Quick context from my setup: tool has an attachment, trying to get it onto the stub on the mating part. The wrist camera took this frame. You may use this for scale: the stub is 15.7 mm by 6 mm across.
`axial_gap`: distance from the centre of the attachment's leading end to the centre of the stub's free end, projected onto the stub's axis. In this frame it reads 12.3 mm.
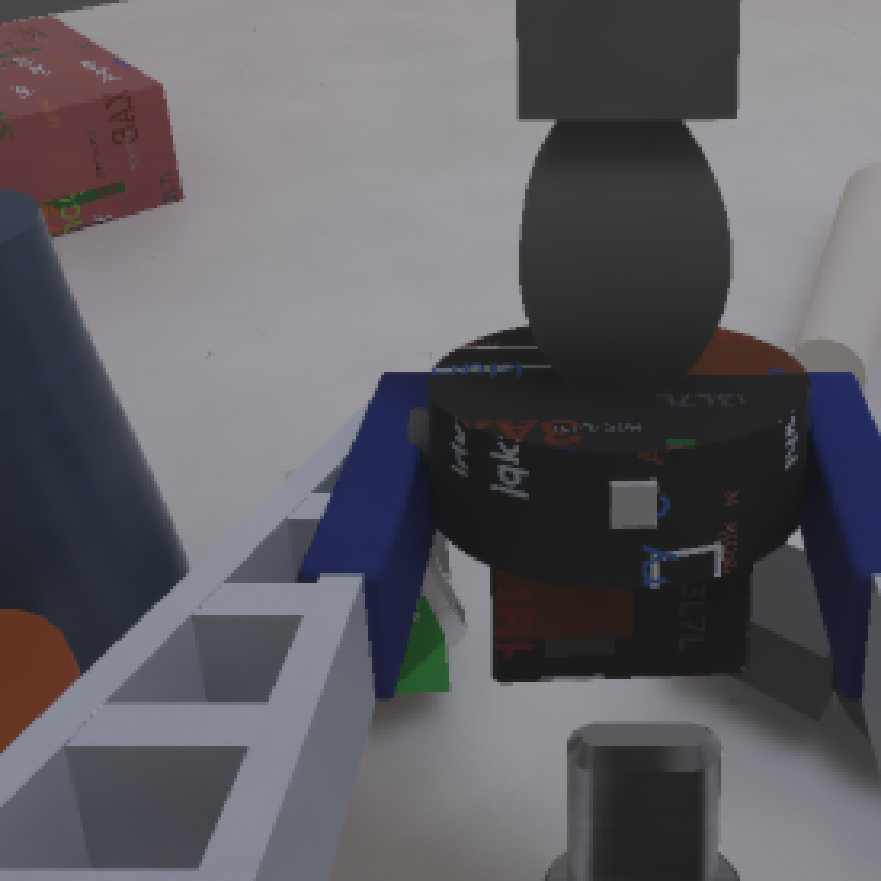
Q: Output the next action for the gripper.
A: Swing the attachment's back end 4° to the near side, pivoting on its leading end. Turn it 4° clockwise, as seen from its back end. Shift the attachment 2.8 mm right. Then guide it straight on.
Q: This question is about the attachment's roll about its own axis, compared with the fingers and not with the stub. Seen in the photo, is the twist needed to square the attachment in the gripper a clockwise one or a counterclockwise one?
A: It's a clockwise twist.
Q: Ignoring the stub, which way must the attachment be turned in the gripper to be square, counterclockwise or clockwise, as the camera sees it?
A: It must be turned clockwise in the gripper.
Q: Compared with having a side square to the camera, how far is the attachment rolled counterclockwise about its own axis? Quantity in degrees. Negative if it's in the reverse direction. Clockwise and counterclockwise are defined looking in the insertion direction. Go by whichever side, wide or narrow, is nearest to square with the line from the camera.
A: 4
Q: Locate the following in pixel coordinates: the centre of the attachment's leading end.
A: (617, 632)
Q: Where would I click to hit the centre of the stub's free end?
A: (644, 734)
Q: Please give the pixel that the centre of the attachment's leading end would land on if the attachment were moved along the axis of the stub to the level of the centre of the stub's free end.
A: (616, 735)
